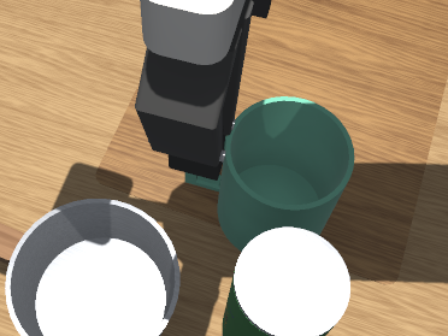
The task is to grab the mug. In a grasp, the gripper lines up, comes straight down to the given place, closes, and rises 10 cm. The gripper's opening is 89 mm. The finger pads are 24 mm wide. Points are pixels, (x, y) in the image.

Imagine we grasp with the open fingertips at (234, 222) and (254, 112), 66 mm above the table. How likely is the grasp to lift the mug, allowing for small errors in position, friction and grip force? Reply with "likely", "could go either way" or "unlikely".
could go either way
